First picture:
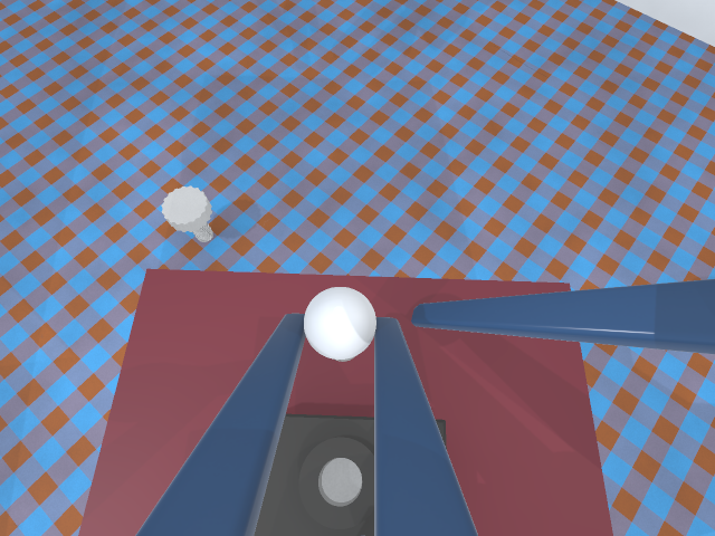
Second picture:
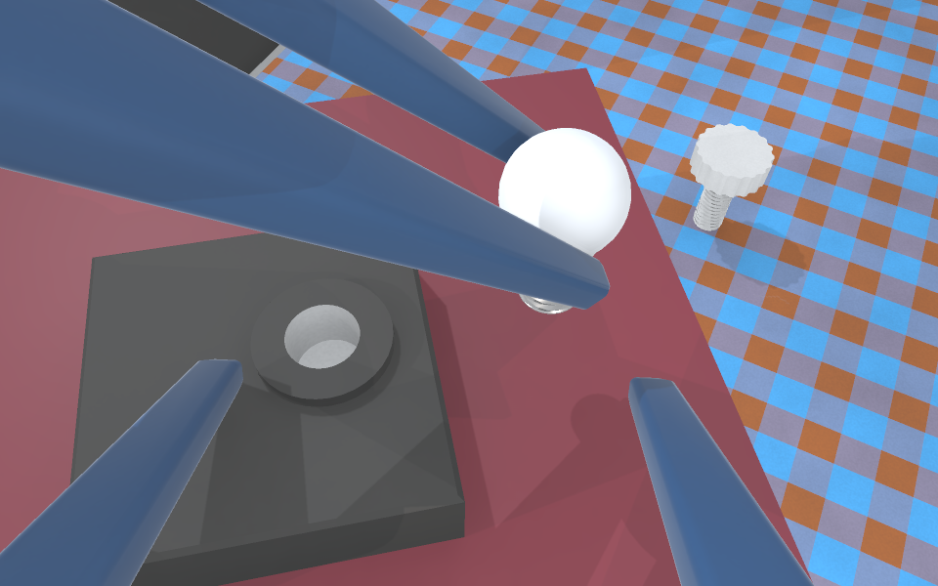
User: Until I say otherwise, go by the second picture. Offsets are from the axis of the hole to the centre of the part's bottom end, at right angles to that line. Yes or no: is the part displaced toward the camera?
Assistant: No

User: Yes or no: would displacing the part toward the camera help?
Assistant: Yes

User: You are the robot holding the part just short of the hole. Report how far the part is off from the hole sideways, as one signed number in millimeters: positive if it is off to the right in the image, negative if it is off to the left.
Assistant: +41 mm

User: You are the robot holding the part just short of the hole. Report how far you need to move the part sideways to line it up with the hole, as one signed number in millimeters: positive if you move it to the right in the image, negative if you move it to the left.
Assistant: -41 mm

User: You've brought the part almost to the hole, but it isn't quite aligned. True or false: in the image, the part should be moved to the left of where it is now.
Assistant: True
